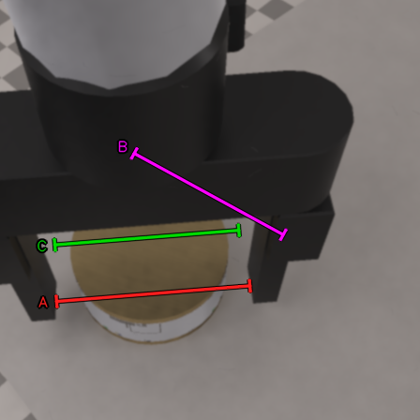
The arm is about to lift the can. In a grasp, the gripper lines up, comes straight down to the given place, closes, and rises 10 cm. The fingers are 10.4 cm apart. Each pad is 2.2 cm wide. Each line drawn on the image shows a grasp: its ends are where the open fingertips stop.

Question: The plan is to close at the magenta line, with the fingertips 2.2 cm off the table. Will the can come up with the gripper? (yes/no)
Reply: no
